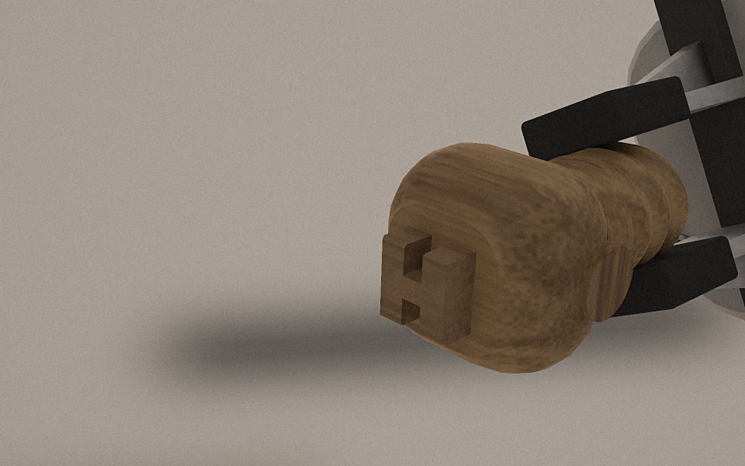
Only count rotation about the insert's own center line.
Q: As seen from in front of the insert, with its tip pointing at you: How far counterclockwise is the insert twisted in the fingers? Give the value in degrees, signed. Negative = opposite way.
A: -29
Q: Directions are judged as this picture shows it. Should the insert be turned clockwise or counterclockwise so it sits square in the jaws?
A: counterclockwise
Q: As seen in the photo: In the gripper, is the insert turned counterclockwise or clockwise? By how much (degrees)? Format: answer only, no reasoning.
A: clockwise, 29°
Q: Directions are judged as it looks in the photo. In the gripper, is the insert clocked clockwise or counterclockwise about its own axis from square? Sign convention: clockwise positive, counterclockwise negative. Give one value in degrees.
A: 29
